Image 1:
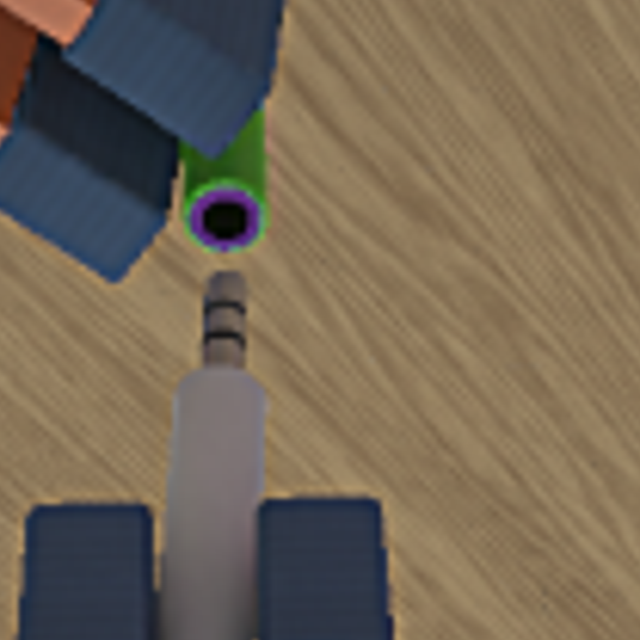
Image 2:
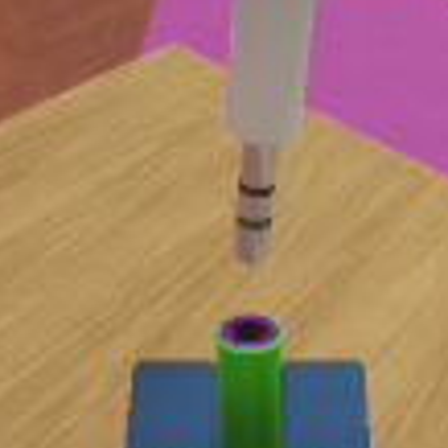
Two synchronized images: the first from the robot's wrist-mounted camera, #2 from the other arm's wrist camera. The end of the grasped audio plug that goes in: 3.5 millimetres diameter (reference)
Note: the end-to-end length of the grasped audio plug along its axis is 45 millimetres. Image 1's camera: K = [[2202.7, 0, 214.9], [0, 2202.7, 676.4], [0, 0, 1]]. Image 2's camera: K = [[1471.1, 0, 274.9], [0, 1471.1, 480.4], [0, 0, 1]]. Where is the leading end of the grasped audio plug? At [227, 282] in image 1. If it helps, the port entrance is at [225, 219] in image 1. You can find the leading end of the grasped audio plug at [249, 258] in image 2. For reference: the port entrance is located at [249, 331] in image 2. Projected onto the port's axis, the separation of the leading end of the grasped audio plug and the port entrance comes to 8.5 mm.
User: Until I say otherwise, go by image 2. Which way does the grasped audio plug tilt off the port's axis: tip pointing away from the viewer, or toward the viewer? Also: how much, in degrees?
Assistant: 0.0 deg

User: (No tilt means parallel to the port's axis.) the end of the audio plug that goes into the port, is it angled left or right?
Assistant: left

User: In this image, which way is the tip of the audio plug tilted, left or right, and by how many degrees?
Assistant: Left, 5.2 degrees
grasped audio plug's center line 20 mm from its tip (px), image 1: [216, 455]
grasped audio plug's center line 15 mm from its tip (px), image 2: [262, 118]
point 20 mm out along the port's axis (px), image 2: [246, 153]
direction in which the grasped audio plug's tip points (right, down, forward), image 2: [-0.09, 0.78, 0.62]
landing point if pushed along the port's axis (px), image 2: [250, 330]
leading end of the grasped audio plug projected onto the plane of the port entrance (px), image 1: [225, 222]
